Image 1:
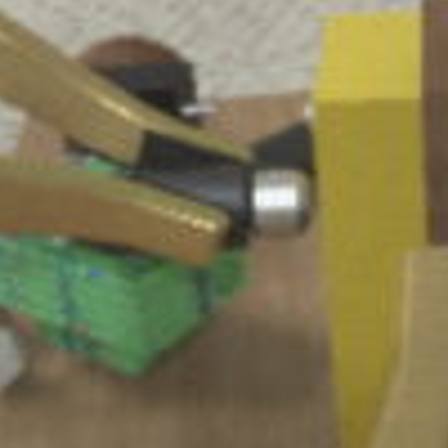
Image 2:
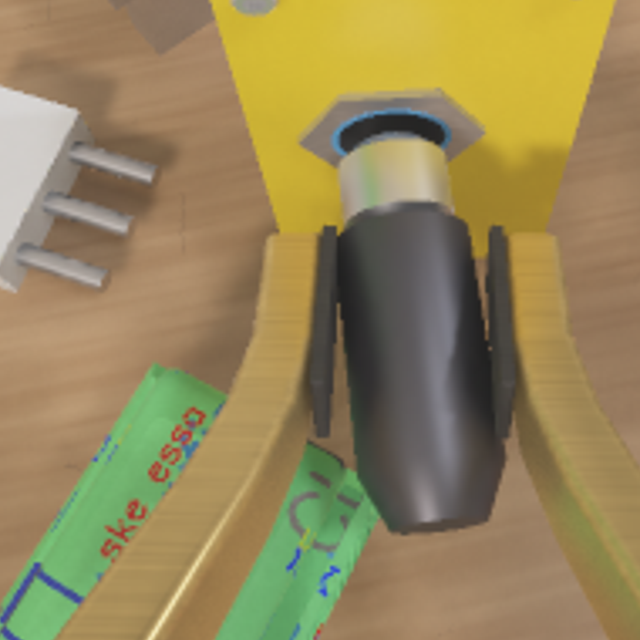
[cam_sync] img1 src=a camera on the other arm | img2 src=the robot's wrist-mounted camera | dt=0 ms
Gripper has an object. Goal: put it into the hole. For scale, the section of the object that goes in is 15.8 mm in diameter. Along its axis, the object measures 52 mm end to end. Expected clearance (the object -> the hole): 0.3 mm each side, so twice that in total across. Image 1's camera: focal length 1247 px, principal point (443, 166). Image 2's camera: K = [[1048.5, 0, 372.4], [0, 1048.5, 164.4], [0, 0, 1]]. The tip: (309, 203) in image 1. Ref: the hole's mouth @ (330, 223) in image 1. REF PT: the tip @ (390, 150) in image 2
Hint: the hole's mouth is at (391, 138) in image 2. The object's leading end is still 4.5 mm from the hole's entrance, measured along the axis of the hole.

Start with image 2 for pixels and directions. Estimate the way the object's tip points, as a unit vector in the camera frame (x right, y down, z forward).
[-0.11, -0.89, 0.44]
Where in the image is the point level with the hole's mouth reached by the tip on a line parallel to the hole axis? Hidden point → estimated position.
(388, 123)
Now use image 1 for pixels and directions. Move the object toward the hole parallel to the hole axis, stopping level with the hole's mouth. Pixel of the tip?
(328, 202)
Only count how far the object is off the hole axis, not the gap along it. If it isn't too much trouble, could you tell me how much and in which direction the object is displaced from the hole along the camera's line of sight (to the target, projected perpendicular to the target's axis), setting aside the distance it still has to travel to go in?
2.2 mm toward the camera
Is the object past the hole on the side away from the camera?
No
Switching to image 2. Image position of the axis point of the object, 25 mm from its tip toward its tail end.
(411, 314)
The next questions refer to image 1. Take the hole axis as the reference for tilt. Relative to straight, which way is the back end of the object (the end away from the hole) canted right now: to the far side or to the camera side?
Camera side
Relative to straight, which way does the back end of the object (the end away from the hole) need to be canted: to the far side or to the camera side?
Far side
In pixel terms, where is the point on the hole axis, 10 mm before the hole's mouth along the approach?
(286, 224)
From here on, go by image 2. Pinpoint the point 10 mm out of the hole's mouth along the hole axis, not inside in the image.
(395, 199)
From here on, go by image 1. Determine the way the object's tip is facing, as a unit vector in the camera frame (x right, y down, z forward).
[1.00, -0.06, 0.06]
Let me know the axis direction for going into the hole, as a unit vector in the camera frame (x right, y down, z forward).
[1.00, -0.03, 0.00]
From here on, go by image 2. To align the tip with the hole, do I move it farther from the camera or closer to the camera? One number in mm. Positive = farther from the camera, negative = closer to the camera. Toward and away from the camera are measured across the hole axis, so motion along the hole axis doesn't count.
5.2
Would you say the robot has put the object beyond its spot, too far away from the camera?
No
